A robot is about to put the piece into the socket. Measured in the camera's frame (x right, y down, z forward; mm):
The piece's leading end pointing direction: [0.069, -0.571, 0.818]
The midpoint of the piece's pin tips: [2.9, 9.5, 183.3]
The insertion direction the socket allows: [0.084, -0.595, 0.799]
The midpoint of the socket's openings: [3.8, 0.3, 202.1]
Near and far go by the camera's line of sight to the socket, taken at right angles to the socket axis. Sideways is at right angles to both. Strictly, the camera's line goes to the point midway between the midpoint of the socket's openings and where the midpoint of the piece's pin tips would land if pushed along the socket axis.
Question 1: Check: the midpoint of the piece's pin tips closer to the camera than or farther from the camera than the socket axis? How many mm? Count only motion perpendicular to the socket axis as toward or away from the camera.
3.9 mm closer
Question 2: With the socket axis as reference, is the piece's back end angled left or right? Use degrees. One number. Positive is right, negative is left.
1
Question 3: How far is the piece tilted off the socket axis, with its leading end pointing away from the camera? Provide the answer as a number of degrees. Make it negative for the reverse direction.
2
